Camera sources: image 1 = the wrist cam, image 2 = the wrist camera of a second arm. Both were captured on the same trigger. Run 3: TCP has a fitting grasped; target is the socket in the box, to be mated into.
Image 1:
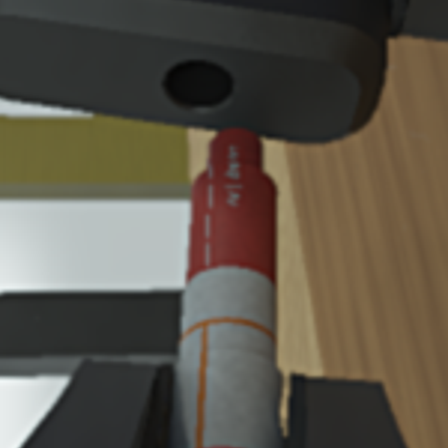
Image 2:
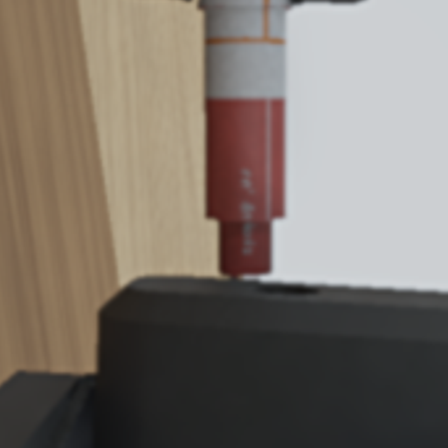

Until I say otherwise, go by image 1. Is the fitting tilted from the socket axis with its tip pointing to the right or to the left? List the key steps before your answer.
Tip at [236, 147]
20 mm back along its center line: [229, 335]
If it were straight, that would be at [217, 335]
The difference has a component of 12.2 px to the right
At about 12.79 px/mm, that's 12.2 / 12.79 = 1.0 mm
Its rear end leans asin(1.0 / 20) = 3° that way, so its tip points to the left
Answer: left

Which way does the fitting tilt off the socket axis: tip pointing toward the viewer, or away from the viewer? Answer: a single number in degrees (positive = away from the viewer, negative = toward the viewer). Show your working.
If it were straight, the fitting would be seen about 48° from end-on
It's seen about 48° from end-on
Its rear end leans 48 - 48 = 0°
Answer: 0

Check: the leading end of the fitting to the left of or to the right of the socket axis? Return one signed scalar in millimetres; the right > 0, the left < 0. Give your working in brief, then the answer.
Tip at [236, 147], socket at [199, 86]
Gap along the axis ≈ 0.3 mm
Pushed straight in, it lands at [236, 144]
Its miss has a component of 43.6 px to the right
Scale that way ≈ 11.54 px/mm
Offset = 43.6 / 11.54 = 3.8 mm
Answer: +3.8

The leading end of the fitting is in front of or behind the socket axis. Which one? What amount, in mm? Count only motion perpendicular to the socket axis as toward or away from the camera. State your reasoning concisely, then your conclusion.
Image 1: tip at [236, 147], socket at [199, 86]
Image 2: tip at [245, 273], socket at [284, 289]
Let g be the gap along the axis, d the offset away from image 1's camera, and s the offset to the right in image 1
s ≈ 3.8 mm
In image 1 it looks 4.9 mm out along the axis: 0.71 g + 0.7 d - 0.02 s = 4.9
In image 2 it looks 1.3 mm out along the axis: 0.99 g + 0.15 d = 1.3
Solving: g = 0.3 mm, d = 6.8 mm
Answer: behind, 6.8 mm
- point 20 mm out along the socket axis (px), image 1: [174, 276]
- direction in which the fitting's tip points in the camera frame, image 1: [0.06, -0.74, 0.67]
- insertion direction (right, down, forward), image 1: [0.11, -0.74, 0.67]
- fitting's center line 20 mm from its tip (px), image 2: [244, 55]
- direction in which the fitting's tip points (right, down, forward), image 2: [0.00, 1.00, 0.09]
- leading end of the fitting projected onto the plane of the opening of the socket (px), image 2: [245, 276]
